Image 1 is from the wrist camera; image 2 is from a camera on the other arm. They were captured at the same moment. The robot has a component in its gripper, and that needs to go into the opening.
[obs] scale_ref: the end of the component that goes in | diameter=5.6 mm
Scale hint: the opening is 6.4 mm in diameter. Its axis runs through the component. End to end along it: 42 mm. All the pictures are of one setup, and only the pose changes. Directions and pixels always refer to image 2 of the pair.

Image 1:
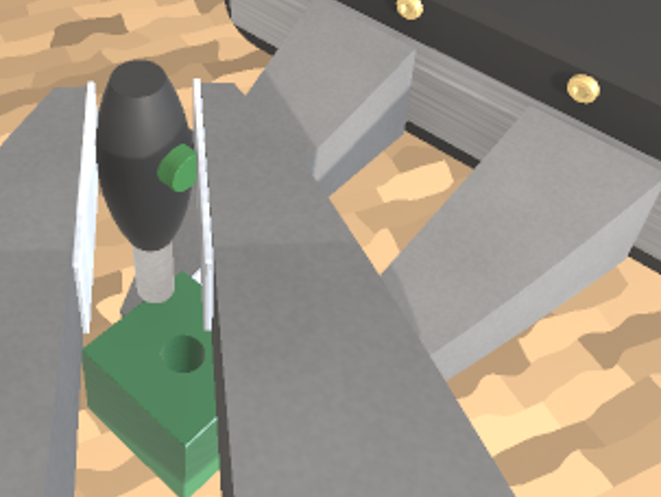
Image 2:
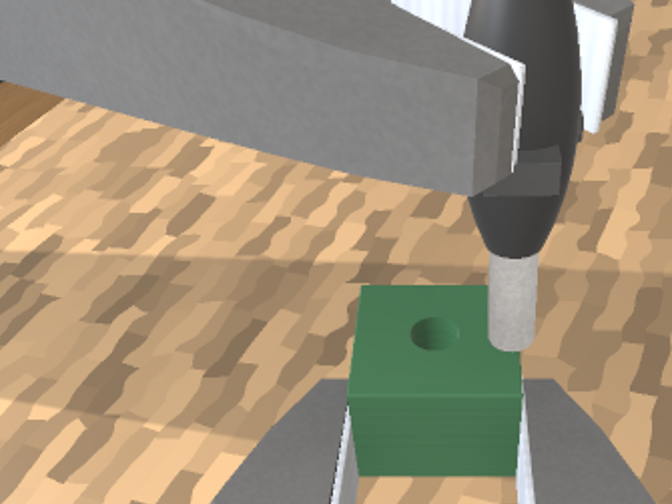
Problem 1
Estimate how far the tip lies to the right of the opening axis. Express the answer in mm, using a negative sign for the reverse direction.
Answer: 9.6
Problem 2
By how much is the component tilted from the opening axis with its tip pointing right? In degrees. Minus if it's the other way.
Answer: 1
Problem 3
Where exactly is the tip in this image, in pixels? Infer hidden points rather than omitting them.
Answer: [511, 338]
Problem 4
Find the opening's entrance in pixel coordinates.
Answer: [434, 333]

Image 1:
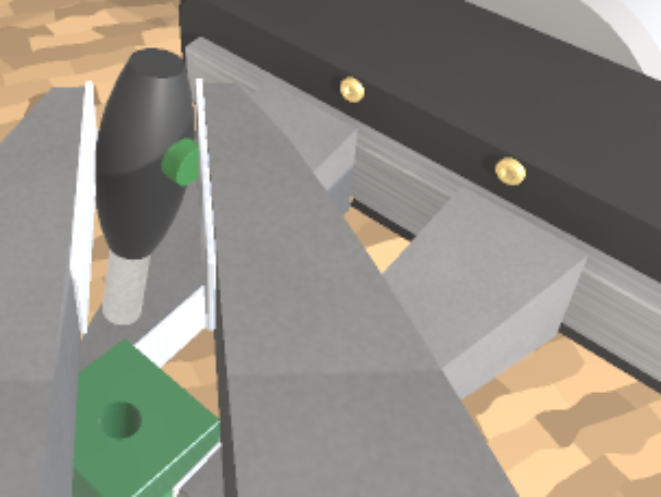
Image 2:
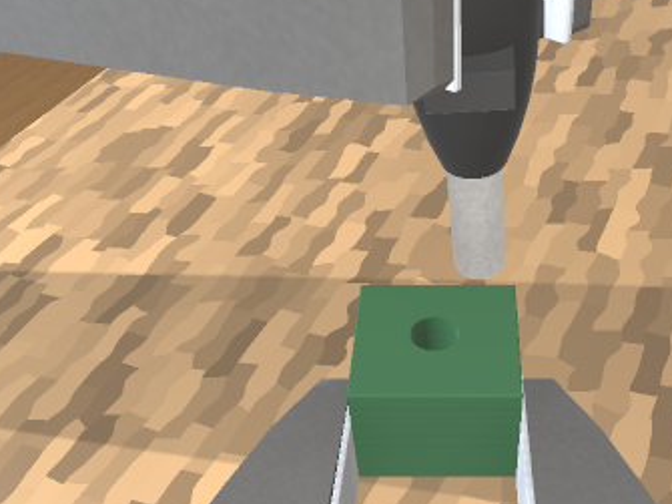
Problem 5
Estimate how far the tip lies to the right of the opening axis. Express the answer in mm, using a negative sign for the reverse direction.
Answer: 5.3
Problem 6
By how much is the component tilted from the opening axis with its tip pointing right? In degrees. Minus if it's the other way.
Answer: 3
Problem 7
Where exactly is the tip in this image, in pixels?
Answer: [479, 262]
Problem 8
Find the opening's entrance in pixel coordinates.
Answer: [434, 333]
